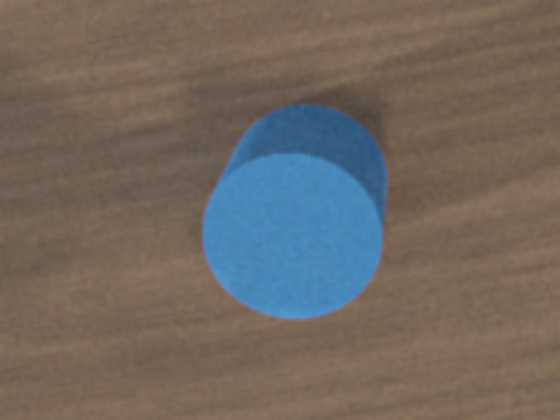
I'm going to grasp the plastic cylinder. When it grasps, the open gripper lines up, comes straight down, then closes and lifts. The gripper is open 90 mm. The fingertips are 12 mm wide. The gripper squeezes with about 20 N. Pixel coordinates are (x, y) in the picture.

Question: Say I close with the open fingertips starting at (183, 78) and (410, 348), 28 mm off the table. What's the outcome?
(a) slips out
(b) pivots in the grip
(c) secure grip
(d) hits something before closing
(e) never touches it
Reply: c
